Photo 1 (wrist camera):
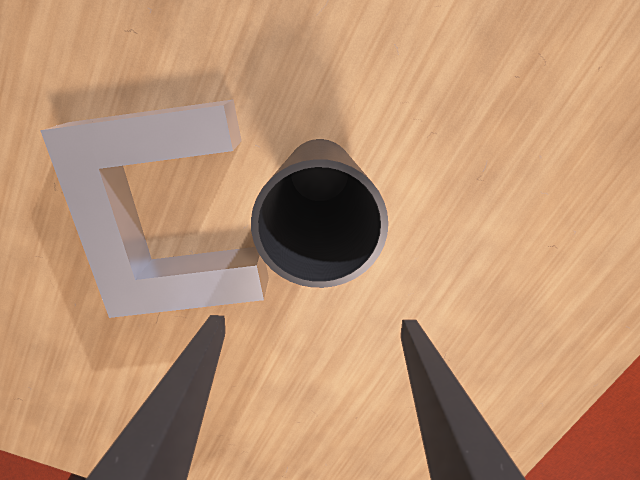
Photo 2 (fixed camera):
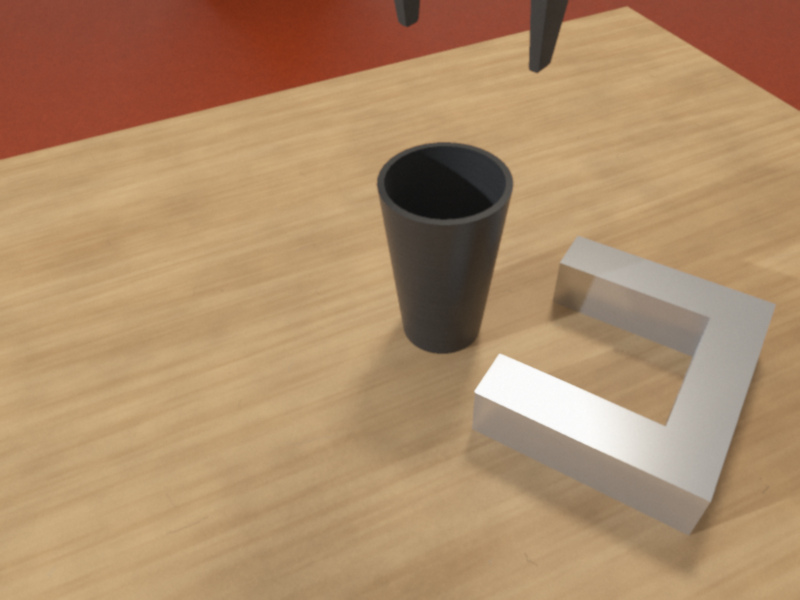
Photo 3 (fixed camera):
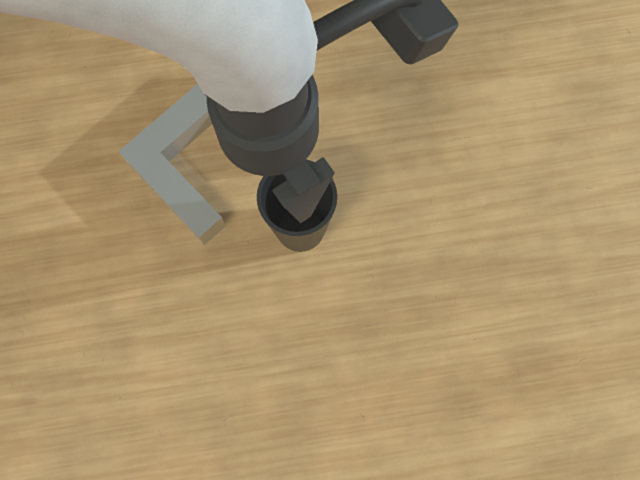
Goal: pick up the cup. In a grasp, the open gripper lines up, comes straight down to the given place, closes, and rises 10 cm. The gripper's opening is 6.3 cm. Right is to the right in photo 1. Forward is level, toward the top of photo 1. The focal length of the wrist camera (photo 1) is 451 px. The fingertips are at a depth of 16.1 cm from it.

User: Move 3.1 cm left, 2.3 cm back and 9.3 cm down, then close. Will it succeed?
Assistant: No

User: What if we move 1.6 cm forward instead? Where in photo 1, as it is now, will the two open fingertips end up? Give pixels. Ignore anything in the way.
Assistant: [221, 283] and [404, 287]

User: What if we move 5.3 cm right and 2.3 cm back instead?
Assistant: [372, 374] and [538, 378]

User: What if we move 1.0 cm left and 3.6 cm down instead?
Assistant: [218, 276] and [364, 280]

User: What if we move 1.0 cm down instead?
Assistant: [230, 309] and [397, 313]

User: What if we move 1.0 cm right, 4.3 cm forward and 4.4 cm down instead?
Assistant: [262, 173] and [416, 177]

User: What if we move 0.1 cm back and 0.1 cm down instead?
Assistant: [225, 325] and [400, 329]

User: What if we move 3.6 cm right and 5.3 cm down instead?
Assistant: [325, 260] and [460, 263]

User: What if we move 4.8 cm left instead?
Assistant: [90, 323] and [266, 327]
